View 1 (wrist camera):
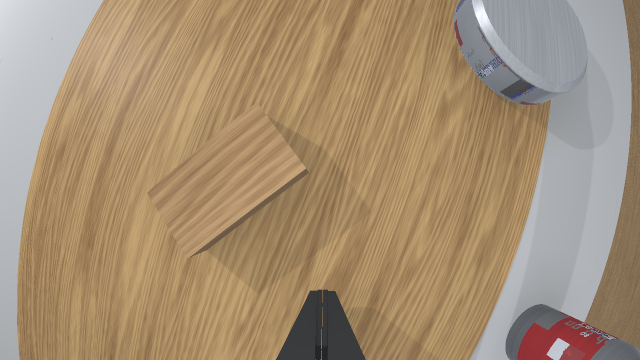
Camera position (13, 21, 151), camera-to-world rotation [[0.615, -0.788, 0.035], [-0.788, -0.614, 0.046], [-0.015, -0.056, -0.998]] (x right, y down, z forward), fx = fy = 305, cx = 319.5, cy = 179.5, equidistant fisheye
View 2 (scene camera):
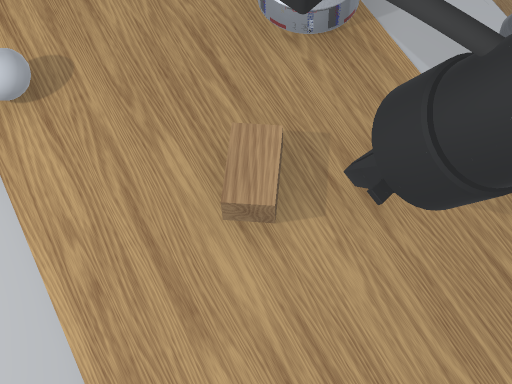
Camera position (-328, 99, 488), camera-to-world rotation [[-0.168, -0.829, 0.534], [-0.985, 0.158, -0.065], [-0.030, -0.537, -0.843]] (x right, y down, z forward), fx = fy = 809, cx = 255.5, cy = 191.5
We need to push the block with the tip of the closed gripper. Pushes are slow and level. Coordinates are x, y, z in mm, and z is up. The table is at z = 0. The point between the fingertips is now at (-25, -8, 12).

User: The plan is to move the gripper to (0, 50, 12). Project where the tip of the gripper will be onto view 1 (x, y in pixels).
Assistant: (257, 180)

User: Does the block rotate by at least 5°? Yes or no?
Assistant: Yes

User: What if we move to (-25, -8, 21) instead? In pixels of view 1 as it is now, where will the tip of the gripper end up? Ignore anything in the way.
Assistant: (322, 304)

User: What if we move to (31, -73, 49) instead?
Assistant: (531, 299)
